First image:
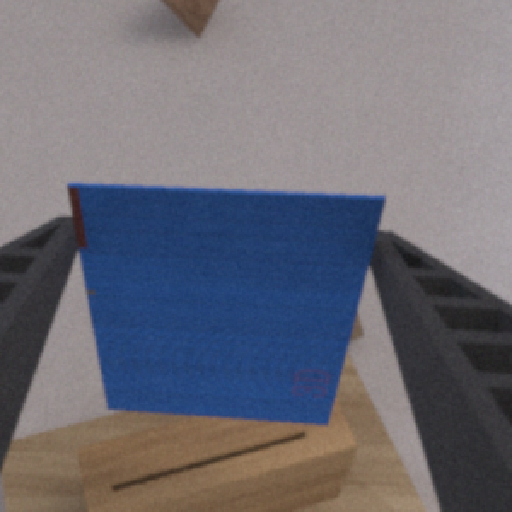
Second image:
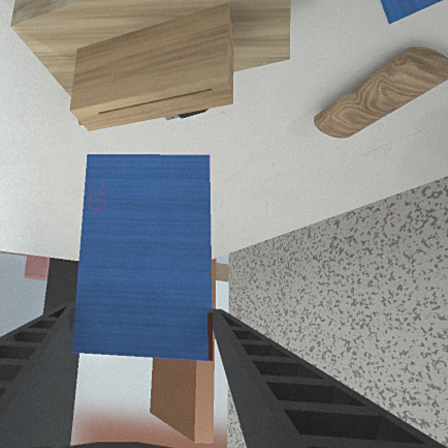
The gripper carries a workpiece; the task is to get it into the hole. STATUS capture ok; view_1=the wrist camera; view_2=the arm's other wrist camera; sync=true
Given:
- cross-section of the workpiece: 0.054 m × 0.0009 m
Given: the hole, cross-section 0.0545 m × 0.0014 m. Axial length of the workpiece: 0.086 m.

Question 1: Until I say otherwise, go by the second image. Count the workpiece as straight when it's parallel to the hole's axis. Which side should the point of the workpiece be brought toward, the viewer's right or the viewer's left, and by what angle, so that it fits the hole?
The viewer's right, 2°
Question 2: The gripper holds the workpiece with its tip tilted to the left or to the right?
The tip is tilted to the left.
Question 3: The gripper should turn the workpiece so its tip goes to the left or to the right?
So the tip goes to the right.
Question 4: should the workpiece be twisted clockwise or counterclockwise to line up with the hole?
counterclockwise
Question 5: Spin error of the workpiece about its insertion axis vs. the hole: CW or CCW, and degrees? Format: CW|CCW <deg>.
CW 20
